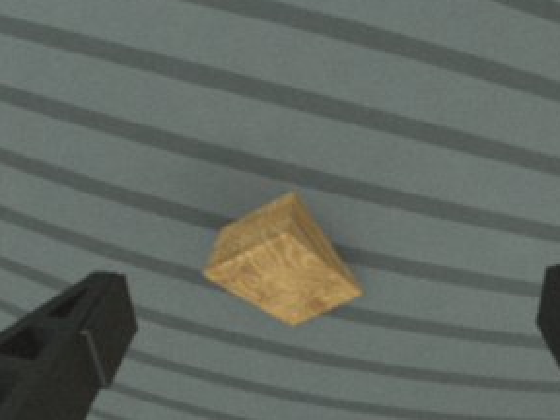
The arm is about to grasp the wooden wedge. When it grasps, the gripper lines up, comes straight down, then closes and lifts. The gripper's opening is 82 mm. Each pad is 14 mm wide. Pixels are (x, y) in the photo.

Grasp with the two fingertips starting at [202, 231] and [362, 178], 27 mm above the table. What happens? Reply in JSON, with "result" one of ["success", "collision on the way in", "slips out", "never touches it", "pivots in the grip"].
{"result": "slips out"}
